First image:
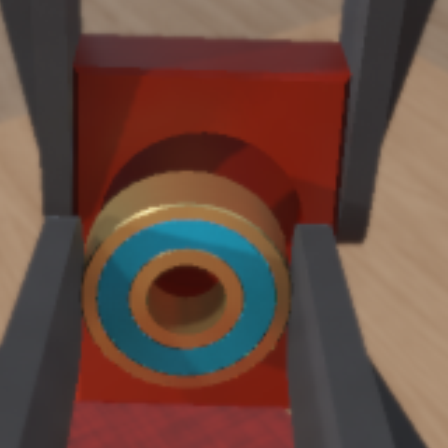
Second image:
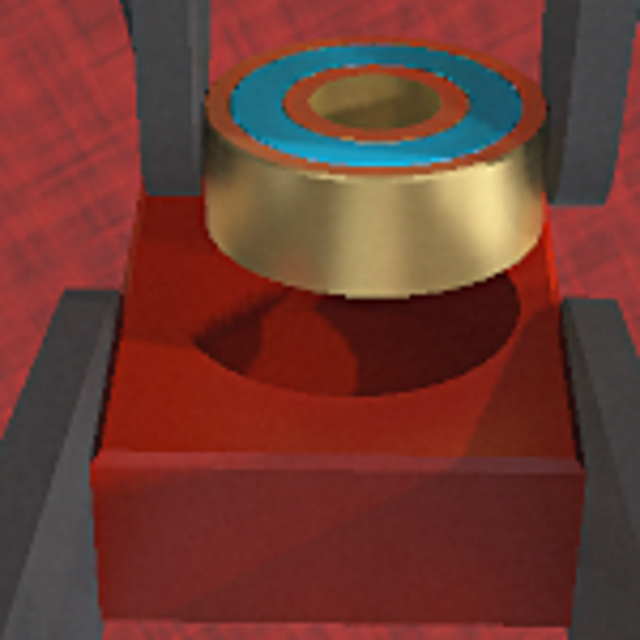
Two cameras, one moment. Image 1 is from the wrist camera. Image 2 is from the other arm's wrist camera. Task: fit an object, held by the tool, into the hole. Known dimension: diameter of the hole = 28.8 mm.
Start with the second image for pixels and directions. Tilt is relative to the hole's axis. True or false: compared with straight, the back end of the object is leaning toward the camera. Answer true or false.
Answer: false
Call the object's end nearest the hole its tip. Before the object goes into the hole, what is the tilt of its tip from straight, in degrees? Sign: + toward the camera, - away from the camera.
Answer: +2.2°
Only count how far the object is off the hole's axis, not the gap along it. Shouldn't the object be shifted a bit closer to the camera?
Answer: Yes
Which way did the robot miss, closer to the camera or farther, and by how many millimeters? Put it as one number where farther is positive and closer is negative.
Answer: +2.2 mm
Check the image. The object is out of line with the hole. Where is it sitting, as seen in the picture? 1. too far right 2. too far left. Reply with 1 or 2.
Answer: 1
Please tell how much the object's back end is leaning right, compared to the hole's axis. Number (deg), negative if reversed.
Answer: -0.8
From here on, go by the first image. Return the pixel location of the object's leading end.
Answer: (185, 264)
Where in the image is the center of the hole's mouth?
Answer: (201, 228)
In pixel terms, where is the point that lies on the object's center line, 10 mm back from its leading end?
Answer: (186, 300)
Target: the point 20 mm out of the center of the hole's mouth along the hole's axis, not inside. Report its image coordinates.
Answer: (202, 293)
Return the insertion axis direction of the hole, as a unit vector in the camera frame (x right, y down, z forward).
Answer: [0.01, -0.47, 0.88]
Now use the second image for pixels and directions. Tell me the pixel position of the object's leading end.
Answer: (374, 213)
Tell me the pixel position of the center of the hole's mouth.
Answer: (348, 299)
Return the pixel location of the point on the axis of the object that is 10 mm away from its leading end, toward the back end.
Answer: (375, 101)
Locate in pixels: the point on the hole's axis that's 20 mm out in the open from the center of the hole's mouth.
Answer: (352, 81)
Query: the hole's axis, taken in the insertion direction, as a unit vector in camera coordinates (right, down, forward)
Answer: [-0.03, 0.82, 0.58]
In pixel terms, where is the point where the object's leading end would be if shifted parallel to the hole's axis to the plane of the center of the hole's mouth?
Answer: (372, 286)
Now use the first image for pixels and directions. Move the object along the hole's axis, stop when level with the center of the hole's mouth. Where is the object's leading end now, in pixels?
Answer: (186, 242)
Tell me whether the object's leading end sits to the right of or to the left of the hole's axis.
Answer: Left
